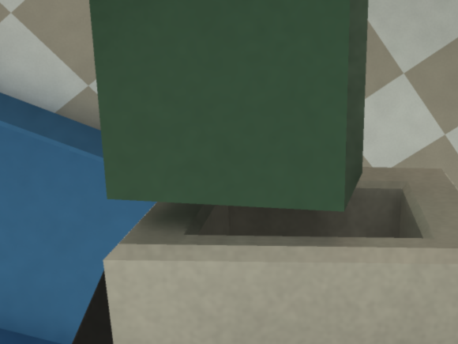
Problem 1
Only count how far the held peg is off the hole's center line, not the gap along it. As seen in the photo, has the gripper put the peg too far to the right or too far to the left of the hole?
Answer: It has put it too far to the left.
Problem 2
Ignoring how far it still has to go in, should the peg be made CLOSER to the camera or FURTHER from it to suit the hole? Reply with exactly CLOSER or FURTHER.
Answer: FURTHER
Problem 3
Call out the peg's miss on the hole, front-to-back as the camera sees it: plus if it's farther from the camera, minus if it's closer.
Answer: -2 mm
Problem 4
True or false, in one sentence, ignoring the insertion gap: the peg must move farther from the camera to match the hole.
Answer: True, it must move farther from the camera.
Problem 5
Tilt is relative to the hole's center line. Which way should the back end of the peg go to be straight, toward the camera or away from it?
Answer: Toward the camera, by 3.0°.
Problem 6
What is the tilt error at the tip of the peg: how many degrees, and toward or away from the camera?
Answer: 3.0° toward the camera
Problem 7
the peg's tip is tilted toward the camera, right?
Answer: yes
